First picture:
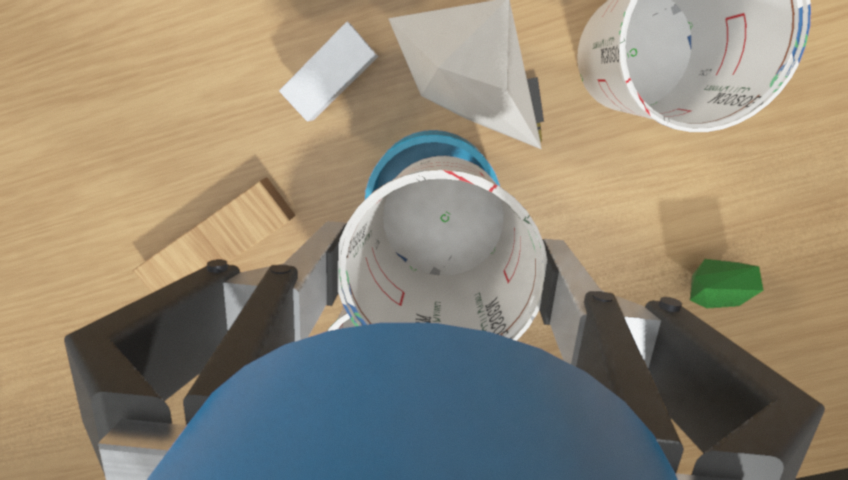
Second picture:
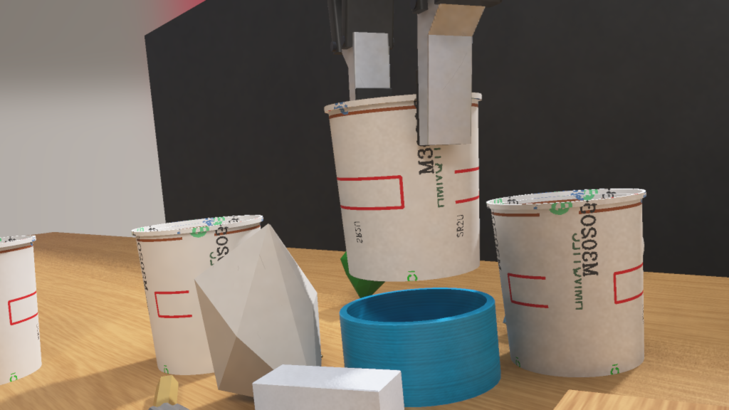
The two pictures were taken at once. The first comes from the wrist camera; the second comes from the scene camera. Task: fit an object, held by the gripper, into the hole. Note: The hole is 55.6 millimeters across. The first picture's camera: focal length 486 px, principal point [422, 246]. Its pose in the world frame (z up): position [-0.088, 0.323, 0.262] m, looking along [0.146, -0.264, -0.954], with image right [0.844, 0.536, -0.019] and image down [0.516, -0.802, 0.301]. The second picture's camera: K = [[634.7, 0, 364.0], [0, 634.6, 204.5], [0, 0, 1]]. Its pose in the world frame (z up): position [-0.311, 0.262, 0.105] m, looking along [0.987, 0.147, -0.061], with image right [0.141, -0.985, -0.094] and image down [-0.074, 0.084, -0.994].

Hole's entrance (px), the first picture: [433, 205]
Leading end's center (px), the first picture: [443, 218]
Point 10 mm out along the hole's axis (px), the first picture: [433, 210]
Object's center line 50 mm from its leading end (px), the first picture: [441, 257]
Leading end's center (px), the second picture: [414, 267]
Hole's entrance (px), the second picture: [416, 303]
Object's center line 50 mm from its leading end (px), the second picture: [405, 143]
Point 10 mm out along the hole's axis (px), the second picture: [413, 279]
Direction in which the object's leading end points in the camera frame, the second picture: [0.08, 0.99, 0.09]
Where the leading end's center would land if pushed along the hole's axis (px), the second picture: [417, 301]
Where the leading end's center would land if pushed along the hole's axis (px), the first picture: [442, 211]

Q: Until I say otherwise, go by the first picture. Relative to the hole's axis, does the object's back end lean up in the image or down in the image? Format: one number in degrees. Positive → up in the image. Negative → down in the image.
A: -0.3

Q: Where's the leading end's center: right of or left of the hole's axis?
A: Right

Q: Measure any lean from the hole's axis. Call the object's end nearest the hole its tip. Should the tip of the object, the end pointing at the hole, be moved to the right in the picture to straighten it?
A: No

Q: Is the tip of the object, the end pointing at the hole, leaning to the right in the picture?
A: Yes

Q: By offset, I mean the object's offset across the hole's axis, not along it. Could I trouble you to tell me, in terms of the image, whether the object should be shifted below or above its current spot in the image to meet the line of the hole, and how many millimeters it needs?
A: Above, 2.8 mm

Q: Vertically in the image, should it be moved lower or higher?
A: Higher

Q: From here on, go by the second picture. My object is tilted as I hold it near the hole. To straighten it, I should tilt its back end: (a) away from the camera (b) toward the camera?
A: a

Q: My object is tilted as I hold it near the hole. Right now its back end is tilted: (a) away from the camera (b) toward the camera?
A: b

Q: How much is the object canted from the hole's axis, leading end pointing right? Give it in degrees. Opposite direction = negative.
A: -1.1

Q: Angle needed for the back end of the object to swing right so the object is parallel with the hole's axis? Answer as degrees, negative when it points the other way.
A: -1.1
